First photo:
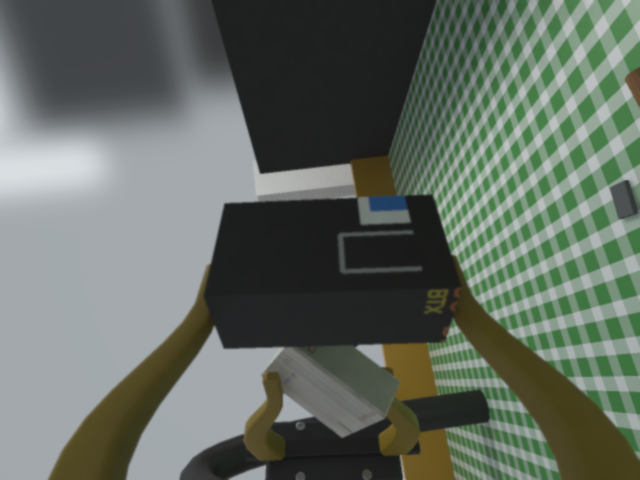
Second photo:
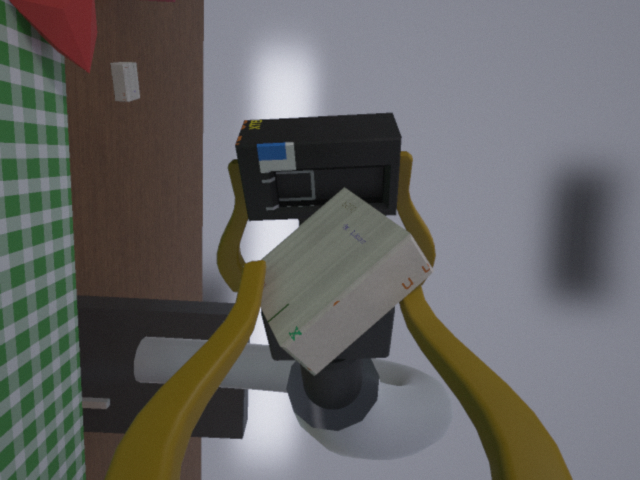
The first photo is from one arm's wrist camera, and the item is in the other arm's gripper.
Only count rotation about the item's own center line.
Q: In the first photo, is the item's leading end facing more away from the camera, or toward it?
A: Toward
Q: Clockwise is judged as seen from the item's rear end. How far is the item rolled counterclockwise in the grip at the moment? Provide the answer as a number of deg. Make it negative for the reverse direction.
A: 33.0
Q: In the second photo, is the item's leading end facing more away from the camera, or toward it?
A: Away
